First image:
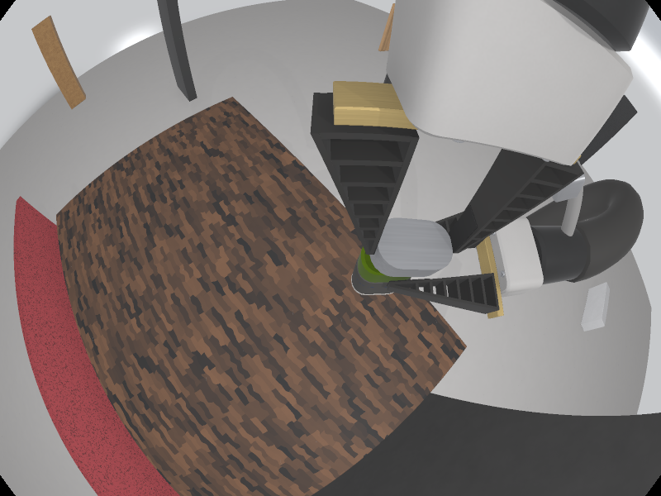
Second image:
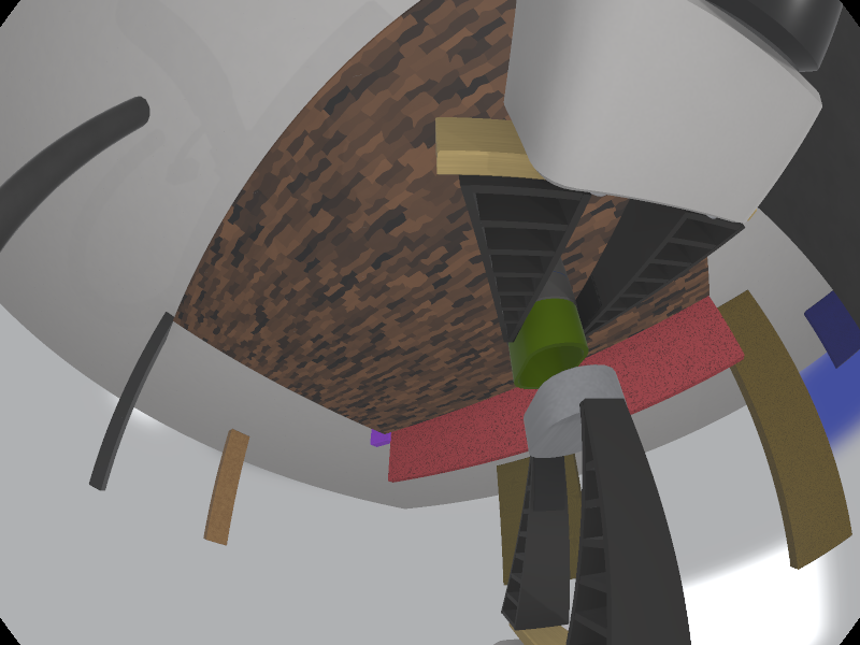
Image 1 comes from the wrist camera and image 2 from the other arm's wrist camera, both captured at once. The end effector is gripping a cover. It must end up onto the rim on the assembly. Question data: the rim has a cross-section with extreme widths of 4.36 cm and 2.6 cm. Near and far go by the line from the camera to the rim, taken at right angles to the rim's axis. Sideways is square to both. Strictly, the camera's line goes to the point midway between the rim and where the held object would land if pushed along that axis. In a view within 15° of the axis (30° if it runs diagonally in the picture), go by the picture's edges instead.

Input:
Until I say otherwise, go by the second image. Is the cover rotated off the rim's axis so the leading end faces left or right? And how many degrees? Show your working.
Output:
Leading end at (567, 399)
10 mm back along its center line: (573, 422)
If it were straight, that would be at (571, 423)
The difference has a component of 1.5 px right
At about 2.63 px/mm, that's 1.5 / 2.63 = 0.6 mm
Its back end leans asin(0.6 / 10) = 3° that way, so its leading end points left
Final answer: Left, 3 degrees
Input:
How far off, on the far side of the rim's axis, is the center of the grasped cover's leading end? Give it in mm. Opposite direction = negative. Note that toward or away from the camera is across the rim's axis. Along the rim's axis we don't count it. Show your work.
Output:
The second image: leading end at (567, 399), rim at (549, 369)
The first image: leading end at (406, 252), rim at (392, 256)
Let g be the gap along the axis, d the offset away from the second image's camera, and s the offset to the right in the second image
s ≈ 4.9 mm
In the second image it looks 13.0 mm out along the axis: 0.92 g + 0.39 d - 0.01 s = 13.0
In the first image it looks 6.6 mm out along the axis: 0.41 g - 0.81 d - 0.42 s = 6.6
Solving: g = 15.4 mm, d = -2.9 mm
Final answer: -2.9
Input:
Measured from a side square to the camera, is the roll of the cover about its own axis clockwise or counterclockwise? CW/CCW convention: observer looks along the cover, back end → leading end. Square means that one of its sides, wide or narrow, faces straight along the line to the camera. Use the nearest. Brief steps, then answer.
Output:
Across its leading end, its midline runs from (530, 402) to (601, 395)
Square to the camera, that would run from (530, 409) to (604, 387)
So it's rolled about 27° clockwise
Final answer: Clockwise
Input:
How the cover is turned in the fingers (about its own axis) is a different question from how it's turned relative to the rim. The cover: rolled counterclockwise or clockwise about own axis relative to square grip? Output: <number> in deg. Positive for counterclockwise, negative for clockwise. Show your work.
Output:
Across its leading end, its midline runs from (530, 402) to (601, 395)
Square in the fingers, that would run from (530, 402) to (601, 395)
So it's rolled about 0°
Final answer: 0
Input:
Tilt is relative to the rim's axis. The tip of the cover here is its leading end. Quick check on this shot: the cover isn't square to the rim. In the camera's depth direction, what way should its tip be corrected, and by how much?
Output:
Toward the camera, 6°
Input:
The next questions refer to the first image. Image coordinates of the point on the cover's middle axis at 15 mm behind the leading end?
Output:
(416, 243)
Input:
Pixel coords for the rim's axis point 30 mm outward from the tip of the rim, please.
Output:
(405, 238)
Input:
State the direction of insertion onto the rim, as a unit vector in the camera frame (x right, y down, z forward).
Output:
[-0.01, 0.36, 0.93]
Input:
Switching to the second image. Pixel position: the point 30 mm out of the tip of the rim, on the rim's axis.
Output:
(561, 439)
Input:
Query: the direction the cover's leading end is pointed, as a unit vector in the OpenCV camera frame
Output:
[-0.02, -0.76, 0.65]
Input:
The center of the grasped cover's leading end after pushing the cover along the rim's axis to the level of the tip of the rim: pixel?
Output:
(560, 363)
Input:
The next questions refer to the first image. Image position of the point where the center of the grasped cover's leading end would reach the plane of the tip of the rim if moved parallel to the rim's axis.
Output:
(399, 260)
